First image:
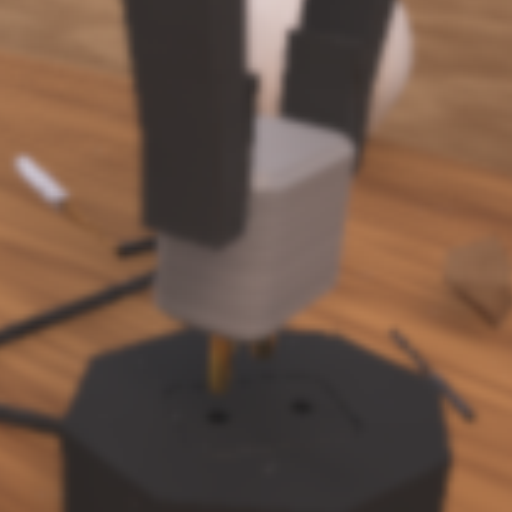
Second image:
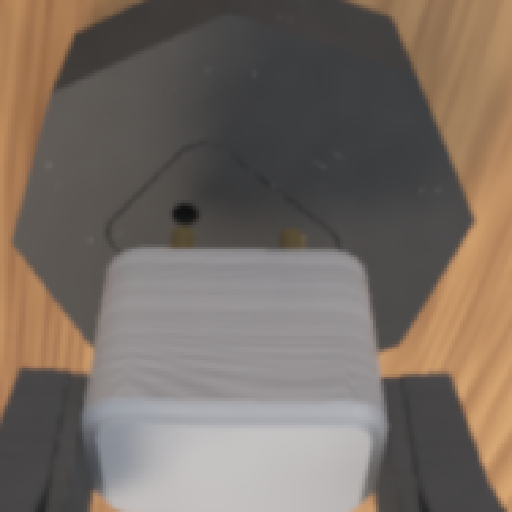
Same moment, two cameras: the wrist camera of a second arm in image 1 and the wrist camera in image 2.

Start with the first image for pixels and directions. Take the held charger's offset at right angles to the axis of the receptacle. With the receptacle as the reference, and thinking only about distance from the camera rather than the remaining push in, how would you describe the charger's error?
Further from the camera than the target

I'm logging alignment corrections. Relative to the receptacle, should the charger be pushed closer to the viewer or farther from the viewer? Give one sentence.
It should be pushed closer to the viewer.

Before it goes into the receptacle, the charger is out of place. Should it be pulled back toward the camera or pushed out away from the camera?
Pulled back

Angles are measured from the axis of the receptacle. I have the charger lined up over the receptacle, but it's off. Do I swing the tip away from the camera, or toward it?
Toward the camera.

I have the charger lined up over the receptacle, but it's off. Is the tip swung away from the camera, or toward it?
Away from the camera.

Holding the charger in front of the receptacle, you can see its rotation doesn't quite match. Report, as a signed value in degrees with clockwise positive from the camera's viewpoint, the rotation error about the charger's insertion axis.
-41 degrees

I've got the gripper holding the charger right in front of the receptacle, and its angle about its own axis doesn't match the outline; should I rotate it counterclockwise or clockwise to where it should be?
Rotate it 41° clockwise.

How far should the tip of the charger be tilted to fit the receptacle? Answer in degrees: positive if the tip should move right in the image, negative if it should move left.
+2°

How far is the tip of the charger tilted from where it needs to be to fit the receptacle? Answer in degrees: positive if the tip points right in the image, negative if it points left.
-2°

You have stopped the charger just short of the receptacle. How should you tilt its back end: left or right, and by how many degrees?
Left, 2°

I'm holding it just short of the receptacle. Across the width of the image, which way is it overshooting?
To the left.

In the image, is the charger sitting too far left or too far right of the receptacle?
Left
